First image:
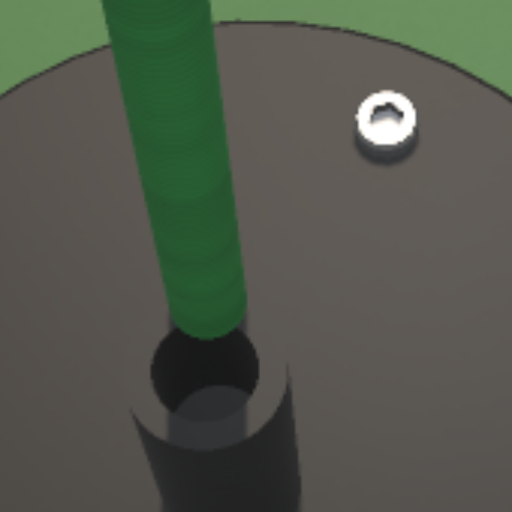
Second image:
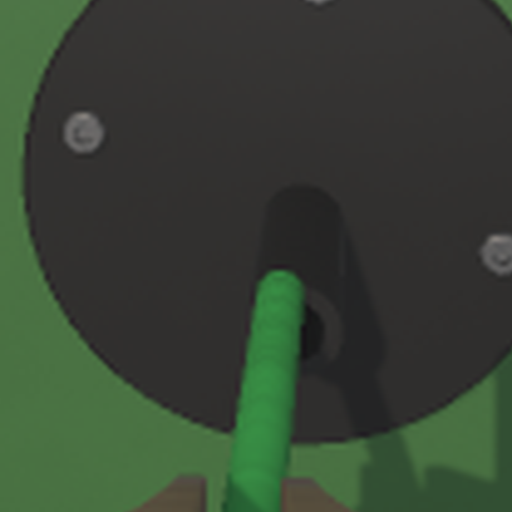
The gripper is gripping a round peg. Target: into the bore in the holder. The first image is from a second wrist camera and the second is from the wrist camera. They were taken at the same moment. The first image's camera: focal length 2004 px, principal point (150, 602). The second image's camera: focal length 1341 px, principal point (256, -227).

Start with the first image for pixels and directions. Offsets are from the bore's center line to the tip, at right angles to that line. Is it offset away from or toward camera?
Away
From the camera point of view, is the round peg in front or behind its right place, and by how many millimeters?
Behind, 4.5 mm
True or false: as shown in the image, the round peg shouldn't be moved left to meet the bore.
False
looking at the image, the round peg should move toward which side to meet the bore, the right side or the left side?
the left side
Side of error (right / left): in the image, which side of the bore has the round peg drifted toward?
Right
